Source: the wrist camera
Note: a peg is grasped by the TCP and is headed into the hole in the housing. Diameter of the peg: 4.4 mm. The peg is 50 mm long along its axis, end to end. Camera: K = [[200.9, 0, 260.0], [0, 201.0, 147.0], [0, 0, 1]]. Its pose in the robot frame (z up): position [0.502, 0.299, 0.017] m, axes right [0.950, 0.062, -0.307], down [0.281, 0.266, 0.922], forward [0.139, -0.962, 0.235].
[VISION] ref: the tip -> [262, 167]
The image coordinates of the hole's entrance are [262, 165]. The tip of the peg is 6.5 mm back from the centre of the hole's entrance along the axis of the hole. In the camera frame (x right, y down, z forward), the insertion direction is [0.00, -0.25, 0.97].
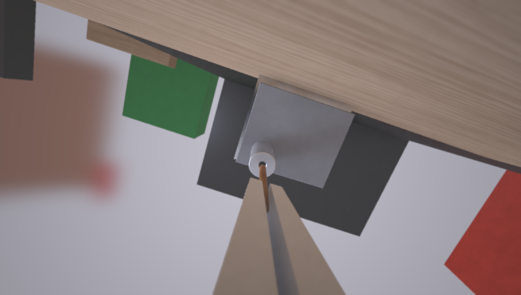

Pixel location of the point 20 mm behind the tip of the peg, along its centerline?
[263, 179]
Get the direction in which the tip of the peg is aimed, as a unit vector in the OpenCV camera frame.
[0.00, -0.25, 0.97]
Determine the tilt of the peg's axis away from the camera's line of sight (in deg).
20
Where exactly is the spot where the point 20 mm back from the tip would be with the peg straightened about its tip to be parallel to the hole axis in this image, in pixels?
[263, 179]
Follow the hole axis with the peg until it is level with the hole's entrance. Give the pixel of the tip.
[262, 164]
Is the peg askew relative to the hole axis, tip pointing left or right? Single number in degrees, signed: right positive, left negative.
0
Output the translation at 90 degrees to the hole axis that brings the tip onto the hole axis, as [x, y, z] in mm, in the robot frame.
[0.0, 0.0, 0.5]
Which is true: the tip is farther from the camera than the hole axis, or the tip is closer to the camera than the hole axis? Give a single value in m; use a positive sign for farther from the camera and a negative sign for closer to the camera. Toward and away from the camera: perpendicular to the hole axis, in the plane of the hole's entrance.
-0.001
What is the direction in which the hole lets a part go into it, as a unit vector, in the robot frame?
[0.06, -1.00, 0.00]
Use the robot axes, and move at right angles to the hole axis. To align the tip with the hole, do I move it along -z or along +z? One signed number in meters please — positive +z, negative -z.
0.001
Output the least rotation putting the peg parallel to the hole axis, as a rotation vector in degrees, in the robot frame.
[0, 0, 0]
